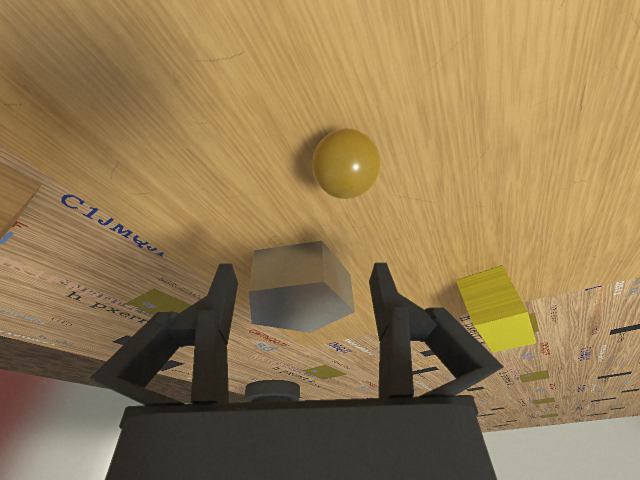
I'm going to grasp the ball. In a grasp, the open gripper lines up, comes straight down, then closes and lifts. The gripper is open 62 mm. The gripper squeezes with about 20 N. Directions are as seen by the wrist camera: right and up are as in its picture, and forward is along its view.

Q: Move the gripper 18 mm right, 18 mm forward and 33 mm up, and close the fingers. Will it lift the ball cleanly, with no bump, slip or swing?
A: No
